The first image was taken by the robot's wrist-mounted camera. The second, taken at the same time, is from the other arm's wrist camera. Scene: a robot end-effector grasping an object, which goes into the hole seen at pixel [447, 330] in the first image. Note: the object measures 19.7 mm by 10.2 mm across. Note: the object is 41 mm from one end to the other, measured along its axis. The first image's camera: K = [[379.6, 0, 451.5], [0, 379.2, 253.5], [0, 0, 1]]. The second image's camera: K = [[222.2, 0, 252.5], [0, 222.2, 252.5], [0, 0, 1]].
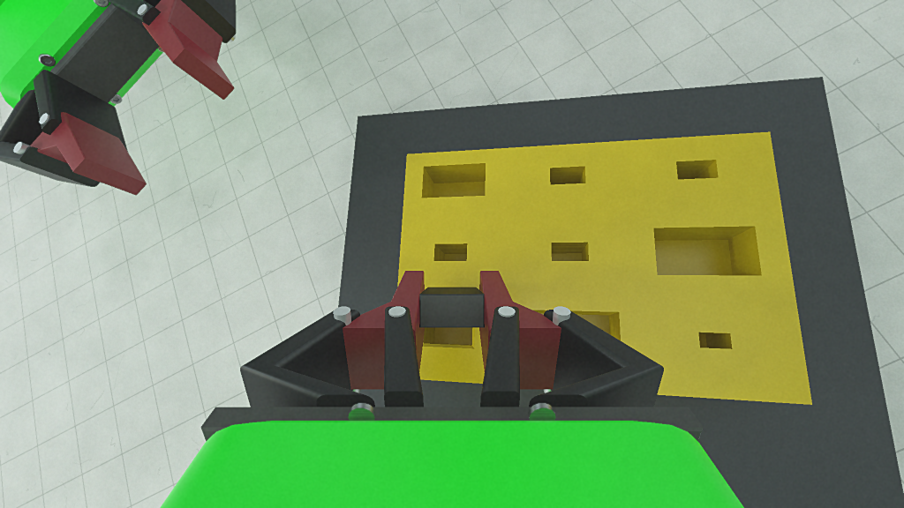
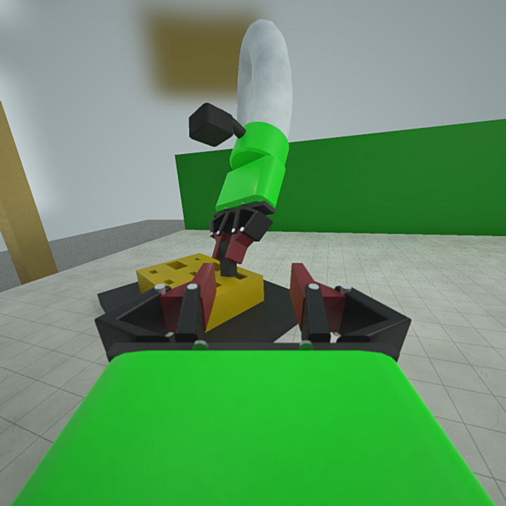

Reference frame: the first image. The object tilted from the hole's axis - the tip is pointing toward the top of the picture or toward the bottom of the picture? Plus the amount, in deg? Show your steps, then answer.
Tip at (452, 299)
30 mm back along its center line: (452, 307)
If it were straight, that would be at (434, 290)
The difference has a component of 17.0 px toward the bottom of the picture
At about 3.0 px/mm, that's 17.0 / 3.0 = 5.7 mm
Its rear end leans asin(5.7 / 30) = 11° that way, so its tip points toward the top of the picture
Final answer: Up, 11°
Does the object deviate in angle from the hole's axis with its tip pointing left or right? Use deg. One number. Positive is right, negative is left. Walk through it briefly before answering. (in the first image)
Tip at (452, 299)
30 mm back along its center line: (452, 307)
If it were straight, that would be at (434, 290)
The difference has a component of 17.1 px right
At about 2.93 px/mm, that's 17.1 / 2.93 = 5.8 mm
Its rear end leans asin(5.8 / 30) = 11° that way, so its tip points left
Final answer: -11
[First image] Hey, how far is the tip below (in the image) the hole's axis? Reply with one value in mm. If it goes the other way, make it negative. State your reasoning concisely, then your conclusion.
Tip at (452, 299), hole at (447, 330)
Gap along the axis ≈ 2.9 mm
Pushed straight in, it lands at (453, 300)
Its miss has a component of 30.6 px toward the top of the picture
Scale that way ≈ 2.44 px/mm
Offset = 30.6 / 2.44 = 12.5 mm
Final answer: -12.5
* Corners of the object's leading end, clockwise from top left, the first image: (429, 288), (474, 288), (474, 310), (429, 310)
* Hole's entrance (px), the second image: (238, 275)
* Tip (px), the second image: (228, 276)
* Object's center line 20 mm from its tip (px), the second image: (227, 259)
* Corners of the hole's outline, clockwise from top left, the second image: (229, 274), (236, 272), (247, 276), (240, 279)
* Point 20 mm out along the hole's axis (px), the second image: (237, 260)
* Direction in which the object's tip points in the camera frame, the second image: [0.06, 1.00, 0.03]
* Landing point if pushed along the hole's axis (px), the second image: (229, 278)
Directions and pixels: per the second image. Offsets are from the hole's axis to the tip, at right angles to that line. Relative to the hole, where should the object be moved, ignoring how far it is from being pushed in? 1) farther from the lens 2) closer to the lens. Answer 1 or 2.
1
